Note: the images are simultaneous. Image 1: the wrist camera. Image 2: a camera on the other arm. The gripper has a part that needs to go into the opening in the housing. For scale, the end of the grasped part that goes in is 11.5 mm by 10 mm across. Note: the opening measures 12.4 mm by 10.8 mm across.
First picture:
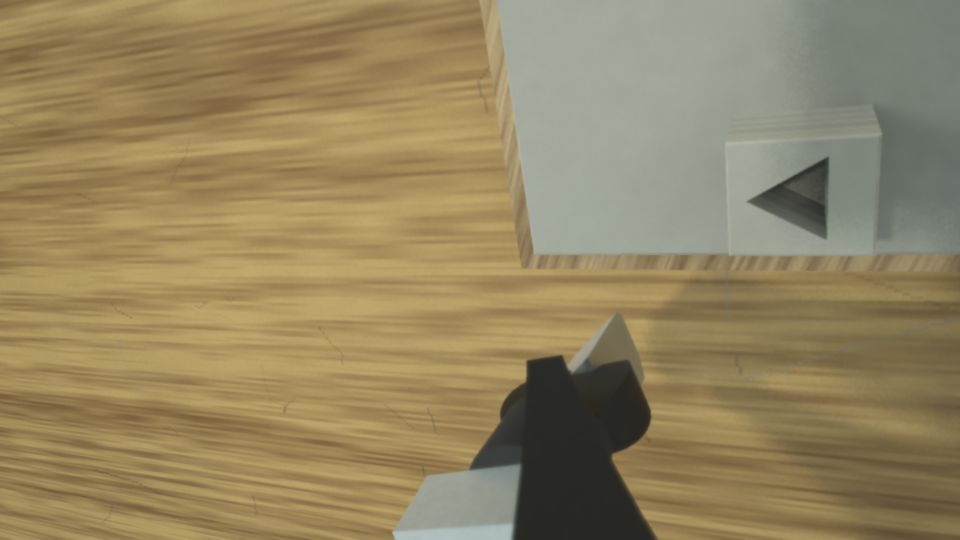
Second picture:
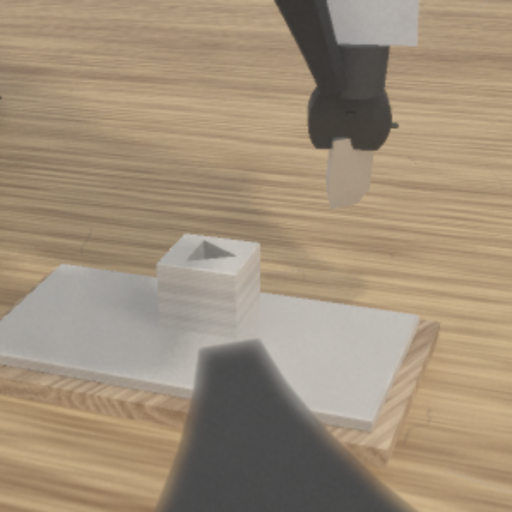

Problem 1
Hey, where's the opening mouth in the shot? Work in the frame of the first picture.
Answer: [799, 200]

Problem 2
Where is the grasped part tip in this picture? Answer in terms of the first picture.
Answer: [618, 337]

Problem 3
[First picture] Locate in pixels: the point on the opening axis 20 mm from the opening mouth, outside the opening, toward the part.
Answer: [799, 257]

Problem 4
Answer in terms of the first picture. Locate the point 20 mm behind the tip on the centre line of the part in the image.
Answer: [576, 407]

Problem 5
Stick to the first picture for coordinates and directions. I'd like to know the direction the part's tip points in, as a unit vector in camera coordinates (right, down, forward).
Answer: [0.43, -0.40, 0.81]

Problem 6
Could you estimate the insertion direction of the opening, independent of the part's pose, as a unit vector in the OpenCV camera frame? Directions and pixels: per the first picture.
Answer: [0.37, -0.42, 0.83]

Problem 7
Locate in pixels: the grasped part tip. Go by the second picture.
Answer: [339, 203]

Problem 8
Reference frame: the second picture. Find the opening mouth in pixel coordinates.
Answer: [208, 252]

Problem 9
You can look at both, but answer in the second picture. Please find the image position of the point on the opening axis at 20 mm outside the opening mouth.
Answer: [206, 171]

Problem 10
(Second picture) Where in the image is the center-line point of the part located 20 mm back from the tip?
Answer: [348, 121]

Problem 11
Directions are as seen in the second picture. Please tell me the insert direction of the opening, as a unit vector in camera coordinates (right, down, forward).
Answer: [0.05, 0.82, 0.56]

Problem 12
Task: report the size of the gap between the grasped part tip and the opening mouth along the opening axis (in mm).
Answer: 7.6 mm

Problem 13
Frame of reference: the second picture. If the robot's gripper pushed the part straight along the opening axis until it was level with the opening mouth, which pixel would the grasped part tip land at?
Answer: [337, 233]

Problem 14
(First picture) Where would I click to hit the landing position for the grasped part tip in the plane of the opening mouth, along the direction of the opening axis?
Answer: [627, 314]

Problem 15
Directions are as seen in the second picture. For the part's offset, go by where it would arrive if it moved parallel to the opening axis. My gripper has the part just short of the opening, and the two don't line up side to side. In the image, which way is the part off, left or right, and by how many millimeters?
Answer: Right, 30.6 mm

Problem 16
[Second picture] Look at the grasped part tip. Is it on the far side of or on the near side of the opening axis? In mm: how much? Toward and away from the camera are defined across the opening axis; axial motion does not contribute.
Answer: far side, 10.6 mm

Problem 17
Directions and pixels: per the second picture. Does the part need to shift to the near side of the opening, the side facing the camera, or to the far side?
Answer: near

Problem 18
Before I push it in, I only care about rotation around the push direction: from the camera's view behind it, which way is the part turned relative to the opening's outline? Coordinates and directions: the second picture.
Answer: Counterclockwise

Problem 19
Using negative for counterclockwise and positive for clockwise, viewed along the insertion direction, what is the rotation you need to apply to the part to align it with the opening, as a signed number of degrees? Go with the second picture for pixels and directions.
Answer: +18°

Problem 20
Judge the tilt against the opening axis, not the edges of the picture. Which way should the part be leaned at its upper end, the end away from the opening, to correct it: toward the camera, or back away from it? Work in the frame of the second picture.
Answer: Back away from it

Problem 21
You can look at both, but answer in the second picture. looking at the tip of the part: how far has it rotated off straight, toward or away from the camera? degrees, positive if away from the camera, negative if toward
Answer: +2°

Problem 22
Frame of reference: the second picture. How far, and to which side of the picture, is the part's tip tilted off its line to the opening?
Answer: 3° to the left

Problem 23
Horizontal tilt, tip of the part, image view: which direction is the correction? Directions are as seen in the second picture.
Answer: Right

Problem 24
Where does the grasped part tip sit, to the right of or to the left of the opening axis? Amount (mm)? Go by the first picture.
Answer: left, 19.9 mm
